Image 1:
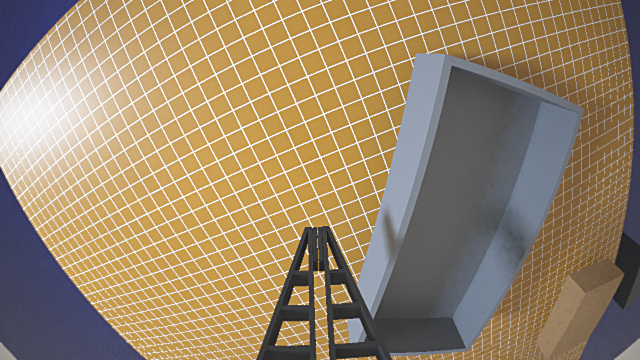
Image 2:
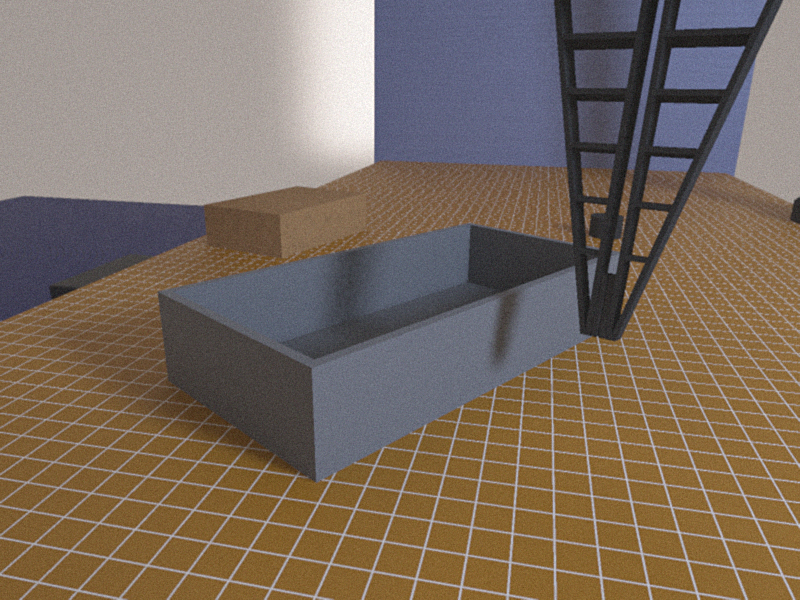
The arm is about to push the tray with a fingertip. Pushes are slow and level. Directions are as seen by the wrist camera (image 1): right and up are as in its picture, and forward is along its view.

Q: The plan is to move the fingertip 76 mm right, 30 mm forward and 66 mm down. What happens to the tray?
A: It slides, and turns counterclockwise by about 30° (seen from above).

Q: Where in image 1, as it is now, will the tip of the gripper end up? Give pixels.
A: (432, 317)

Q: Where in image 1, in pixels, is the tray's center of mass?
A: (453, 229)

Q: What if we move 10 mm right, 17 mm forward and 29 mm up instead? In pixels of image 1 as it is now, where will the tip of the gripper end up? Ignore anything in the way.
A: (336, 174)

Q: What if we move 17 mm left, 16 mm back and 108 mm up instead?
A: (283, 12)

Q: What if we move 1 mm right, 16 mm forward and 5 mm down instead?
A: (319, 235)
